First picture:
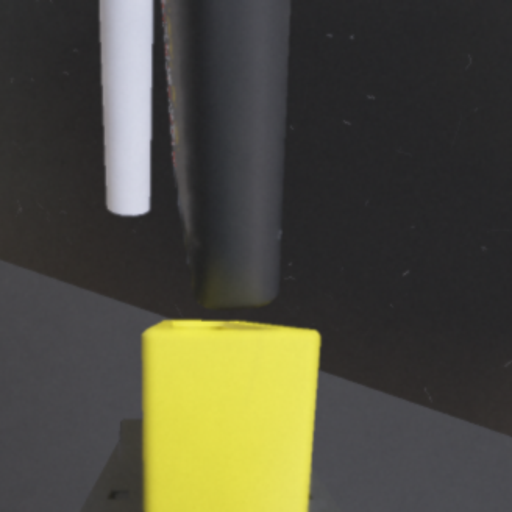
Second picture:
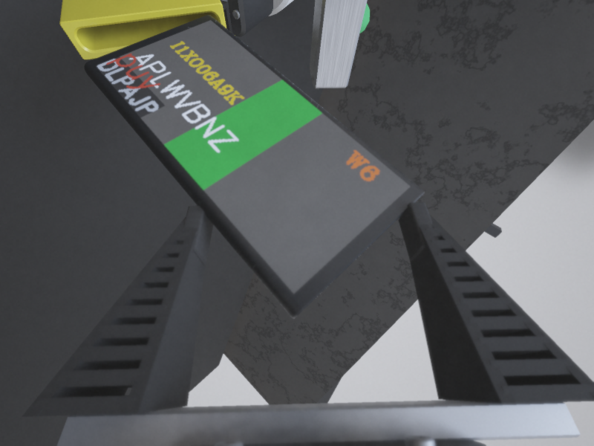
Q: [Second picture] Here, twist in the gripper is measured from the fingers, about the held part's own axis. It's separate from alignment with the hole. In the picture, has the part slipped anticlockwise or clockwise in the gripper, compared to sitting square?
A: clockwise

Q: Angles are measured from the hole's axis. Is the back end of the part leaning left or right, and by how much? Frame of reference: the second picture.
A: Right, 22.3°

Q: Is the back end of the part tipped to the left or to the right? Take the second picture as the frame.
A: right
